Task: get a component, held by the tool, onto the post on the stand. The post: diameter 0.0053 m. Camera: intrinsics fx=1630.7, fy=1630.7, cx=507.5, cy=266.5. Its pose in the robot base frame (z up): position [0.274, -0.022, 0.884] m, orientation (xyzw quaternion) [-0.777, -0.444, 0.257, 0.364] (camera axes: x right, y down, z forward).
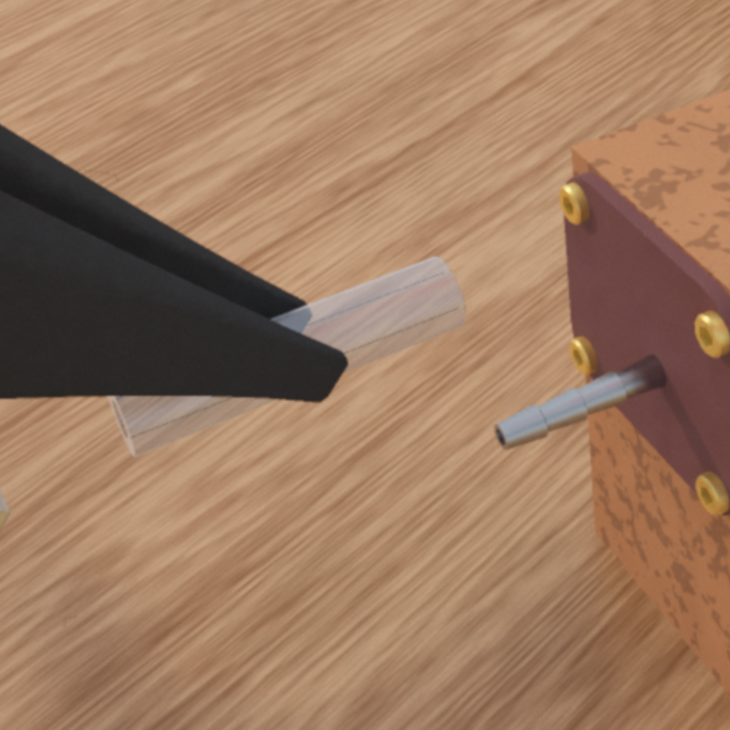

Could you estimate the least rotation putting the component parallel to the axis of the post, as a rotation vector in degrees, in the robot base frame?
[0, 0, 0]

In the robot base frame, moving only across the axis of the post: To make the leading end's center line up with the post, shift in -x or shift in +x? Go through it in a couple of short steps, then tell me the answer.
Move down in the image ≈ 22.7 mm, along [0.68, 0.00, -0.73]
Move away from the camera ≈ 7.2 mm, along [-0.73, 0.00, -0.68]
x: 22.7 × 0.68 + 7.2 × -0.73 = 10.2 mm
Answer: +x

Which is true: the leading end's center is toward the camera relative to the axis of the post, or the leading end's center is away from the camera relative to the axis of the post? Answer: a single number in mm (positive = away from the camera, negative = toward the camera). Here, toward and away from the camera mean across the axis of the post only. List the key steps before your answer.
Leading end at [449, 290], post at [500, 437]
Gap along the axis ≈ 1.1 mm
Pushed straight on, it lands at [456, 288]
Its miss has a component of 14.9 px toward the camera
Scale that way ≈ 2.06 px/mm
Offset = 14.9 / 2.06 = 7.2 mm
Answer: -7.2

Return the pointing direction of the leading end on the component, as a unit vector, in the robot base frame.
[0.00, 1.00, 0.00]

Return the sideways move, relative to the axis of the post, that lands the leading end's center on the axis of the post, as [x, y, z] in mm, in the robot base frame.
[10.1, 0.0, -21.5]
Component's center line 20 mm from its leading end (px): [323, 340]
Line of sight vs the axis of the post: 73°
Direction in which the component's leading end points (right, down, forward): [0.88, -0.34, 0.34]
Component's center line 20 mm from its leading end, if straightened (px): [323, 340]
